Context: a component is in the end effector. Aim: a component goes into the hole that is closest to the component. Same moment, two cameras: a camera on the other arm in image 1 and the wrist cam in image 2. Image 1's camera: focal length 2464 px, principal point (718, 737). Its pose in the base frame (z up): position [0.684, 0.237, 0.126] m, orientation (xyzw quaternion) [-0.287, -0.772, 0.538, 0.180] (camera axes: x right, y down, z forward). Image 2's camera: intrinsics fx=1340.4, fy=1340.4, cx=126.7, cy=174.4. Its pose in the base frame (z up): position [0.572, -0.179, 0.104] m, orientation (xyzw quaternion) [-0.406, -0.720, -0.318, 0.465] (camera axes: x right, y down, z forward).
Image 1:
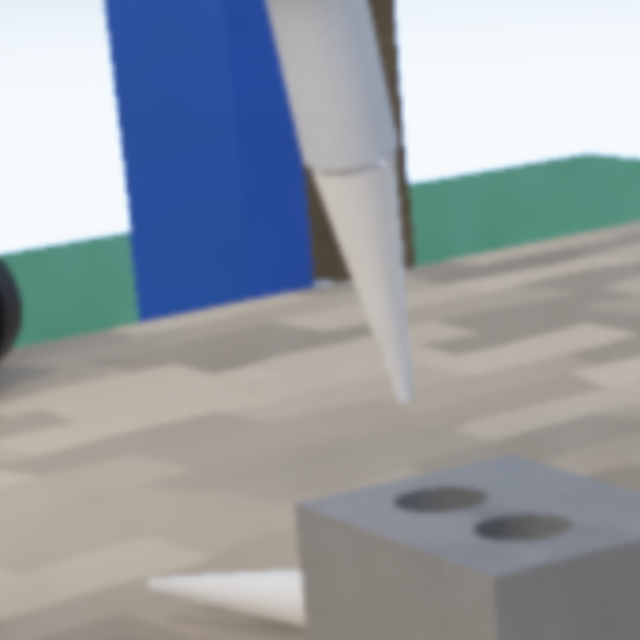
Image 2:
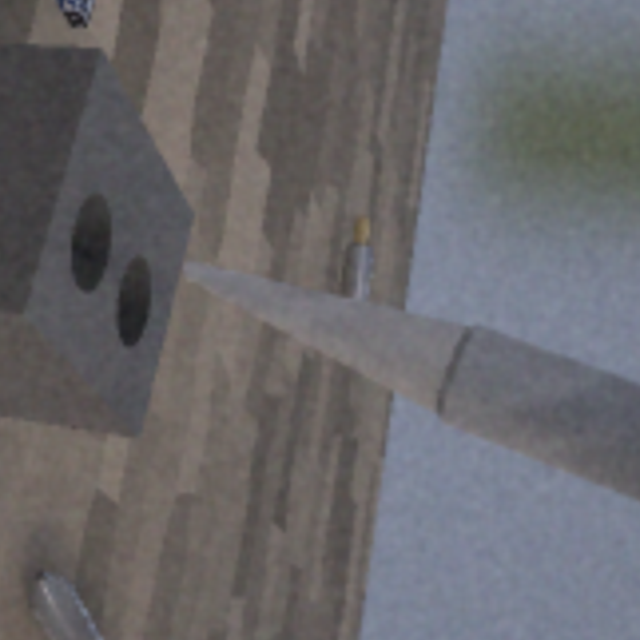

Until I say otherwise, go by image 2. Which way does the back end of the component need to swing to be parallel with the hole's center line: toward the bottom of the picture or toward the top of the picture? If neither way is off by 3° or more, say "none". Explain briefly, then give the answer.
Tip at (186, 268)
50 mm back along its center line: (605, 428)
If it were straight, that would be at (629, 318)
The difference has a component of 112.8 px toward the bottom of the picture
At about 9.45 px/mm, that's 112.8 / 9.45 = 11.9 mm
Its back end leans asin(11.9 / 50) = 14° that way, so its tip points toward the top of the picture
Answer: up
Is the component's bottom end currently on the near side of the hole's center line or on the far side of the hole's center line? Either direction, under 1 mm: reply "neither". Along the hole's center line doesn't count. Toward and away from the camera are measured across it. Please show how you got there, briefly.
Image 2: tip at (186, 268), hole at (91, 242)
Image 1: tip at (406, 399), hole at (440, 499)
Let g be the gap along the axis, d the offset away from image 2's camera, and s the offset downward in image 2
s ≈ 1.9 mm
In image 2 it looks 11.5 mm out along the axis: 0.92 g + 0.39 d = 11.5
In image 1 it looks -3.5 mm across the axis (right is positive): 0.82 d - 0.57 s = -3.5
Solving: g = 13.7 mm, d = -2.9 mm
Answer: near side
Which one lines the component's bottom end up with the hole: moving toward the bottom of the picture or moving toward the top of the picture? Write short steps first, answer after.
Tip at (186, 268), hole at (91, 242)
Gap along the axis ≈ 13.8 mm
Pushed straight in, it lands at (81, 256)
Its miss has a component of 15.1 px toward the bottom of the picture
Scale that way ≈ 8.03 px/mm
Offset = 15.1 / 8.03 = 1.9 mm
Answer: up
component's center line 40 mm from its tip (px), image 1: (340, 105)
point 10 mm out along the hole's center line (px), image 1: (435, 426)
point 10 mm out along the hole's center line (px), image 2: (166, 250)
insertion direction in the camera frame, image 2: [-0.93, -0.08, 0.37]
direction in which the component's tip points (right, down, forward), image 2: [-0.88, -0.32, 0.36]
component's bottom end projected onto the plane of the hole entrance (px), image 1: (414, 500)
